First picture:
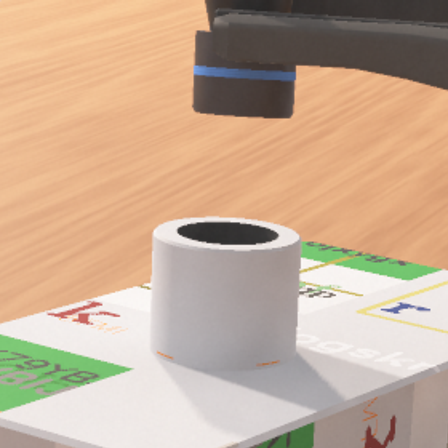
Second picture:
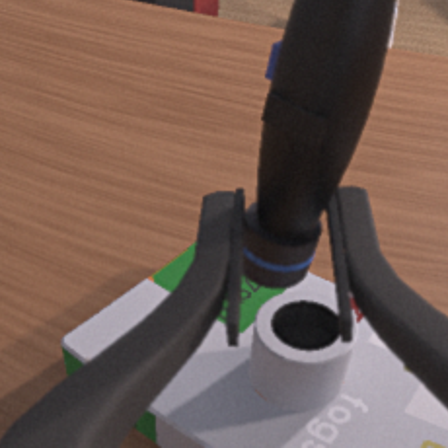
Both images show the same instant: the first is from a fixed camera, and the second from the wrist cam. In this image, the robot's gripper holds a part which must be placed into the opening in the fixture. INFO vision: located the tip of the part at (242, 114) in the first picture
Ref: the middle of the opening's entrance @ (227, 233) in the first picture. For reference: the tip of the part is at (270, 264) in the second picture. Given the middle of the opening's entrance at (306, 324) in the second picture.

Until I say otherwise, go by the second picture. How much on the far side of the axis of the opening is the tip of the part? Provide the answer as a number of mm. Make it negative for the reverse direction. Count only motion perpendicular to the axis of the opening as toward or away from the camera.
-2.8
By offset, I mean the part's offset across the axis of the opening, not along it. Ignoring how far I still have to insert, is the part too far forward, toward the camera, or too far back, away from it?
It's too far forward.
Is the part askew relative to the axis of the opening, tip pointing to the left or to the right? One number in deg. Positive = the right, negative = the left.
-7
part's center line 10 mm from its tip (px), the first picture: (246, 38)
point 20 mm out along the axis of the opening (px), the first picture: (234, 89)
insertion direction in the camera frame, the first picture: [-0.07, 0.95, 0.32]
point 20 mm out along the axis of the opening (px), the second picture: (320, 253)
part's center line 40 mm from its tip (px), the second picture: (328, 69)
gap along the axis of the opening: 18.1 mm
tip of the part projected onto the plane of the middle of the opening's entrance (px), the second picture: (262, 329)
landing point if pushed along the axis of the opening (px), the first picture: (236, 248)
